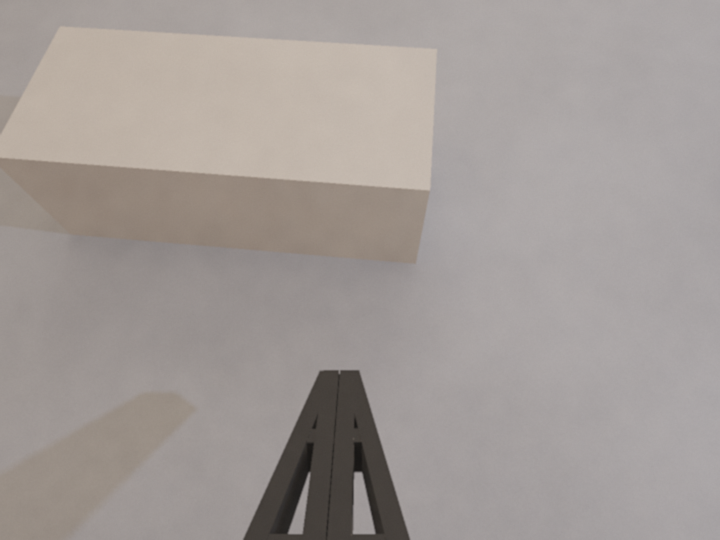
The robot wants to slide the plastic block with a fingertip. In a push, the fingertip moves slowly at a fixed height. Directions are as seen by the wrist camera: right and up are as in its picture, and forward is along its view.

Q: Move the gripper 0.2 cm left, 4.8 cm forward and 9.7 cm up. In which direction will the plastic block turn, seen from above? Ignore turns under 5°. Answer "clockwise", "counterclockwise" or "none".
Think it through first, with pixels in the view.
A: The push goes from (339, 381) to (340, 49).
In the view, it goes mostly up.
The center of mass is at (241, 147). Projected to the push's height, it's at (229, 110).
The push's line passes right of the center of mass.
Pushing up, right of the center of mass, turns it counterclockwise.
Answer: counterclockwise
